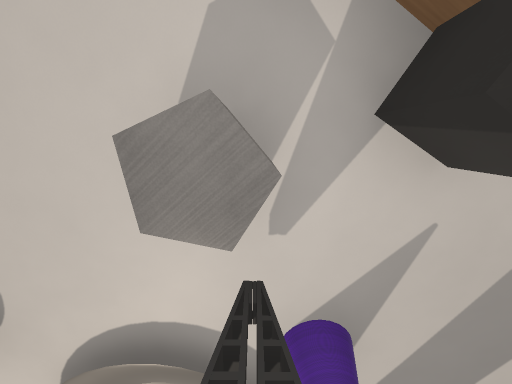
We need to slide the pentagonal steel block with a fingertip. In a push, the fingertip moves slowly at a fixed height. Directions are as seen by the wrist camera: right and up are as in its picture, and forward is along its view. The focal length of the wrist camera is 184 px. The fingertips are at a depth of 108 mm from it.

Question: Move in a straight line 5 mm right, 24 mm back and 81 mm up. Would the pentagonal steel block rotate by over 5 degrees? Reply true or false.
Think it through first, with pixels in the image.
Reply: The push goes from (252, 290) to (263, 140).
In the image, it goes mostly up.
The center of mass is at (209, 172).
The push's line passes right of the center of mass.
Pushing up, right of the center of mass, turns it counterclockwise.
Answer: true

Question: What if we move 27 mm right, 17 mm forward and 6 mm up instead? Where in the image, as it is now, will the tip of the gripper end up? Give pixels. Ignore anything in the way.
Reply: (293, 267)

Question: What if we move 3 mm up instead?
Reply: (253, 286)

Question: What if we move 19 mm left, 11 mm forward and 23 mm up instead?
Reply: (224, 246)
